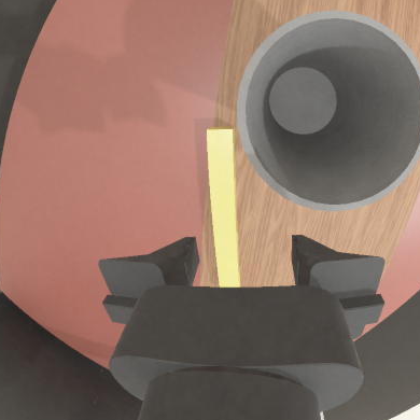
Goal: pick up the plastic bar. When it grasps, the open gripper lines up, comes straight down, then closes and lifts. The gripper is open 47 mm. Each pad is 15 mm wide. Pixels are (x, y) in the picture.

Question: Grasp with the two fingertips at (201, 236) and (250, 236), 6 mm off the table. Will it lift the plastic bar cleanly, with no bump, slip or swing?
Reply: Yes.
